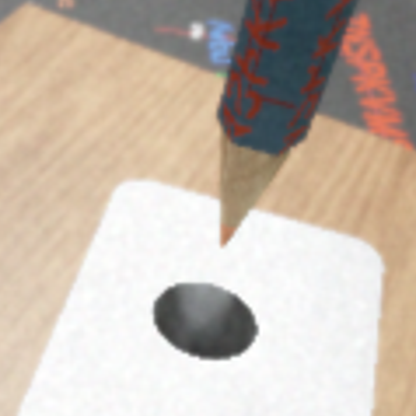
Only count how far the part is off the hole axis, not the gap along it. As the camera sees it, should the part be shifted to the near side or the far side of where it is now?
the near side
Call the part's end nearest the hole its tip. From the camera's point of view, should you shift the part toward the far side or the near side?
The near side
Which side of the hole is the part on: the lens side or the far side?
the far side
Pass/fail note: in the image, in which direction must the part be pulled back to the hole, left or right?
Right
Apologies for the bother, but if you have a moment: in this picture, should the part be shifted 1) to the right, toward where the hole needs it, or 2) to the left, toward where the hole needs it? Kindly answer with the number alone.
1
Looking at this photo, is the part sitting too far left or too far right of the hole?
It's sitting too far left.
